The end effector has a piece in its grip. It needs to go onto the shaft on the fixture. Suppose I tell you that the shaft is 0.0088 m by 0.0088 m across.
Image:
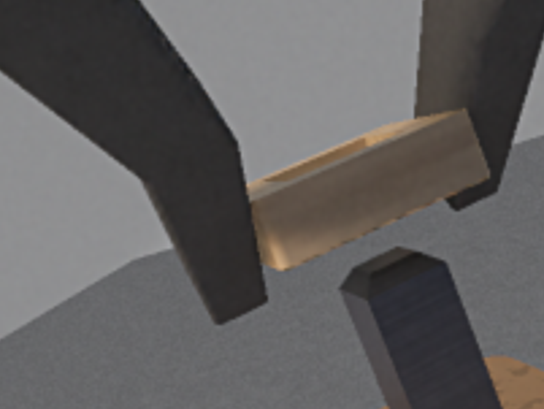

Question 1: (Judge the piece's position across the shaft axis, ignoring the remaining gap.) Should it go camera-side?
Yes.
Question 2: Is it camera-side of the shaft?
No.
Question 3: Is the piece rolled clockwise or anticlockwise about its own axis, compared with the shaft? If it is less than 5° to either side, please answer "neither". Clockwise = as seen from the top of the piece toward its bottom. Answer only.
neither
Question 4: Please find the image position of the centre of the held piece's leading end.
(354, 219)
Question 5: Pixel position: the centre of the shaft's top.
(384, 259)
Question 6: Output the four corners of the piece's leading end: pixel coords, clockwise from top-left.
(235, 255), (407, 178), (495, 175), (282, 273)
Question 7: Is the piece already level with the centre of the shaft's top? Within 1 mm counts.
No
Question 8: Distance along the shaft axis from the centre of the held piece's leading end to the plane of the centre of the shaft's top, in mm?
3.8 mm
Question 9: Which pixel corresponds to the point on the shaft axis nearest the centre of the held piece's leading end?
(370, 224)
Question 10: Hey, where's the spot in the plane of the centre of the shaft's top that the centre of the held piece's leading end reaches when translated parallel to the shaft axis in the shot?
(367, 251)
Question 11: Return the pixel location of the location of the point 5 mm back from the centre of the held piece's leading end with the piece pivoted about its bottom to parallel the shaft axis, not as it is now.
(336, 175)
